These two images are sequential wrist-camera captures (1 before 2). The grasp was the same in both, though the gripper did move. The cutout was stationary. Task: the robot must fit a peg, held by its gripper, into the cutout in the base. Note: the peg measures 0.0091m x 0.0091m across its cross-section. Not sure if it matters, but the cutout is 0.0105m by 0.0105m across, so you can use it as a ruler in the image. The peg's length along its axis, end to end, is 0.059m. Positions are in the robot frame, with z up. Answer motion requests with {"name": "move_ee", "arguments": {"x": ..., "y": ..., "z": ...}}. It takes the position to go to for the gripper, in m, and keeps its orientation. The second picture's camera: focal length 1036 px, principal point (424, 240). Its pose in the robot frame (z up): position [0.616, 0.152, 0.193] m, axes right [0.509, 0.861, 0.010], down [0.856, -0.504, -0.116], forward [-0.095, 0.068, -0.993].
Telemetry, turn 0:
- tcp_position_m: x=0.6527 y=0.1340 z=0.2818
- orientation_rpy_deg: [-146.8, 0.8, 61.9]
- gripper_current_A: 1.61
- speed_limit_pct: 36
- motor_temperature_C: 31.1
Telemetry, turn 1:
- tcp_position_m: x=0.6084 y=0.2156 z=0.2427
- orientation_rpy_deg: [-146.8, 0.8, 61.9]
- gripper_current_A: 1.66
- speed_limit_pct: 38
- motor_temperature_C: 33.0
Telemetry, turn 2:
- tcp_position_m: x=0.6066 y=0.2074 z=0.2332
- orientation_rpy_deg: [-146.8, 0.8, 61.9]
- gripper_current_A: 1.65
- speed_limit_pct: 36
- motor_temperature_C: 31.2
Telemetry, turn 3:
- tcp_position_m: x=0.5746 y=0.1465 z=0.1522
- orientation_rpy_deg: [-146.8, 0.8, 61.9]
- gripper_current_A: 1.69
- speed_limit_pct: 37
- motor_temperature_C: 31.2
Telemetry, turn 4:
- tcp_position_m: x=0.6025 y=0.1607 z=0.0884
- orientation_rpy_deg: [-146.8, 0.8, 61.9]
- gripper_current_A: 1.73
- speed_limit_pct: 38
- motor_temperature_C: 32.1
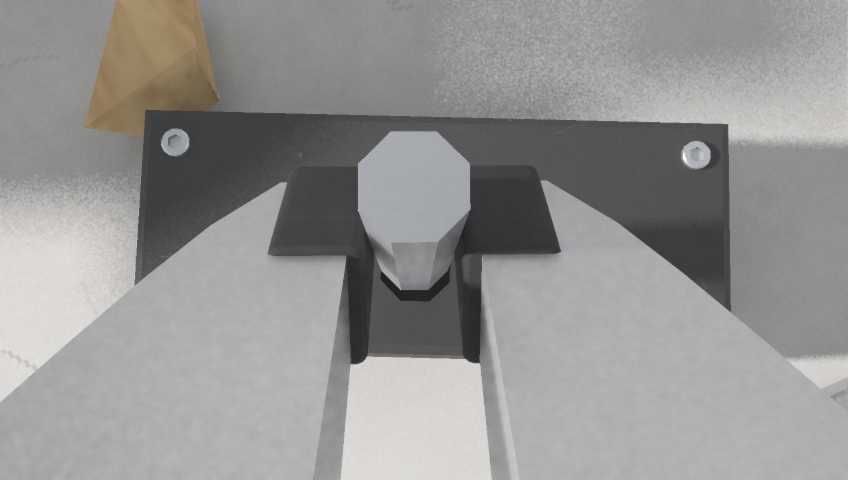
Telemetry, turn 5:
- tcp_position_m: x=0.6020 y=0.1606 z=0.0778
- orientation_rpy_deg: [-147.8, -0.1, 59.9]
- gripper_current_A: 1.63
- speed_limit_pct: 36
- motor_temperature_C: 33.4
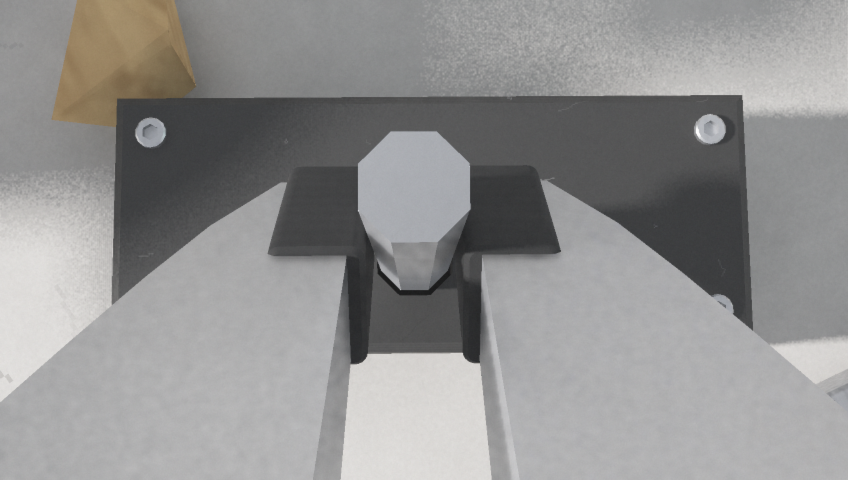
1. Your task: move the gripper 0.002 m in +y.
{"name": "move_ee", "arguments": {"x": 0.6020, "y": 0.1626, "z": 0.0778}}

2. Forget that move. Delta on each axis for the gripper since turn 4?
x=-0.0005 y=-0.0001 z=-0.0106

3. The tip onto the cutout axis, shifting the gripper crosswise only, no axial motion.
{"name": "move_ee", "arguments": {"x": 0.6020, "y": 0.1607, "z": 0.0778}}
